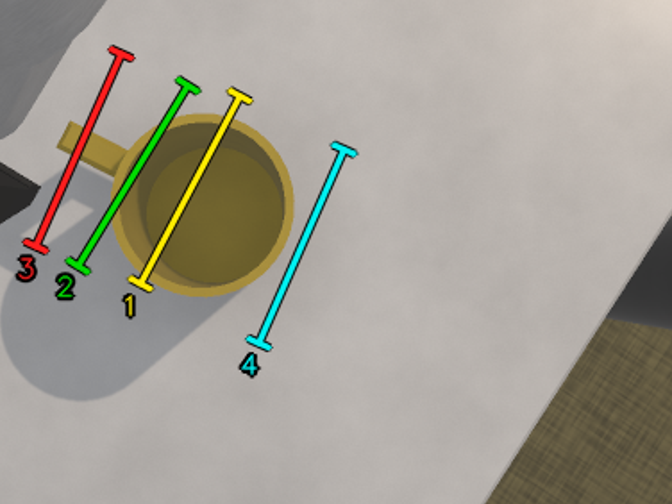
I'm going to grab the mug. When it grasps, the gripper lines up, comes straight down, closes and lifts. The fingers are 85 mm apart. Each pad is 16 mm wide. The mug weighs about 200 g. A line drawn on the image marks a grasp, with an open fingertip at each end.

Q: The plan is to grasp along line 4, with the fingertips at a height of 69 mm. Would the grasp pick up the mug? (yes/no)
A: no
